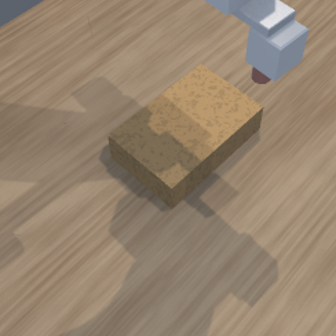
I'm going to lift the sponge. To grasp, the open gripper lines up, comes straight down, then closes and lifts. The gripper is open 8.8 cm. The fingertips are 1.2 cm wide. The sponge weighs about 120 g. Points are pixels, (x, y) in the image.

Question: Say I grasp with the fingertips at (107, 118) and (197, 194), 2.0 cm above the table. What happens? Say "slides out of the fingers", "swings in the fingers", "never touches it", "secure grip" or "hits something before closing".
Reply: secure grip
